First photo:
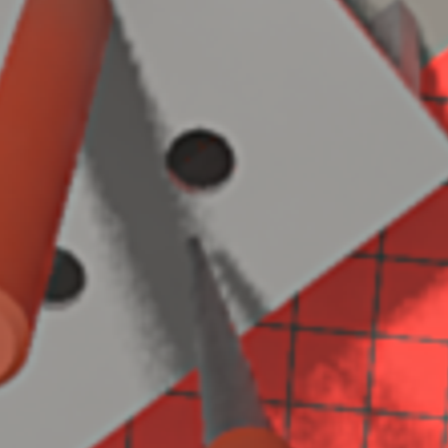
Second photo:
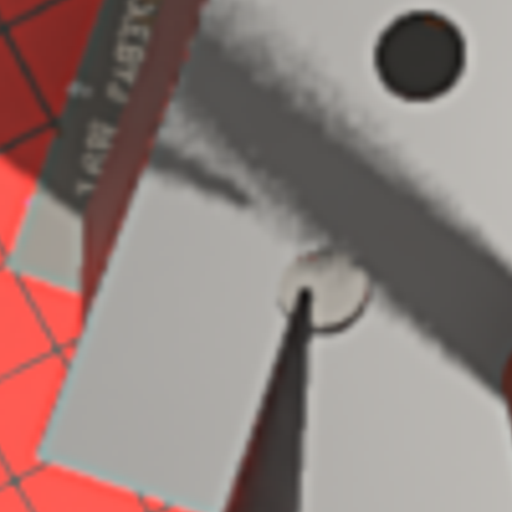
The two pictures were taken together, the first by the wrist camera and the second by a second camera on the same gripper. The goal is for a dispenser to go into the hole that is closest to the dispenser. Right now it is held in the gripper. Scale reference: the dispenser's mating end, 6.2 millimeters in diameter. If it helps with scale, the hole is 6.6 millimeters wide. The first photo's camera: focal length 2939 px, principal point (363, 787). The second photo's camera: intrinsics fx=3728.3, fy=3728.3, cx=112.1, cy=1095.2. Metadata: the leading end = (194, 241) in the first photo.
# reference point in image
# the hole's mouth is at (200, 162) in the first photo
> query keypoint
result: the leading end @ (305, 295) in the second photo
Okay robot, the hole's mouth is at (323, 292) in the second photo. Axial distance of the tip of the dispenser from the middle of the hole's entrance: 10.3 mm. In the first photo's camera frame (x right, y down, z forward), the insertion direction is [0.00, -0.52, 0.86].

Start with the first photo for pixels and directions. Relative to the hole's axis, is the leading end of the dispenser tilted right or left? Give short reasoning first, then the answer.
Leading end at (194, 241)
30 mm back along its center line: (225, 375)
If it were straight, that would be at (175, 374)
The difference has a component of 49.3 px right
At about 12.3 px/mm, that's 49.3 / 12.3 = 4.0 mm
Its back end leans asin(4.0 / 30) = 8° that way, so its leading end points left
Answer: left

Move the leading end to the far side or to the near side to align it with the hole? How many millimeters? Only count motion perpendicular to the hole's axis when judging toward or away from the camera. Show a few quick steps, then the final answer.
The first photo: leading end at (194, 241), hole at (200, 162)
The second photo: leading end at (305, 295), hole at (323, 292)
Let g be the gap along the axis, d the offset away from the first photo's camera, and s the offset to the right in the first photo
s ≈ 0.5 mm
In the first photo it looks 7.0 mm out along the axis: 0.33 g + 0.94 d = 7.0
In the second photo it looks 0.0 mm out along the axis: 0.33 g - 0.92 d + 0.21 s = 0.0
Solving: g = 10.3 mm, d = 3.8 mm
Answer: near side, 3.8 mm
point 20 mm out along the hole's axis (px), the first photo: (189, 240)
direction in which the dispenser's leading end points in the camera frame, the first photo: [-0.13, -0.52, 0.84]
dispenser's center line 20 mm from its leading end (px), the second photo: (281, 415)
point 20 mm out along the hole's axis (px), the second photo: (337, 390)
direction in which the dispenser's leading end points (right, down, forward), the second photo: [0.12, -0.57, 0.81]
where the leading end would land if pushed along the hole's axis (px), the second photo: (299, 247)
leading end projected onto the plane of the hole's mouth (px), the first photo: (200, 202)
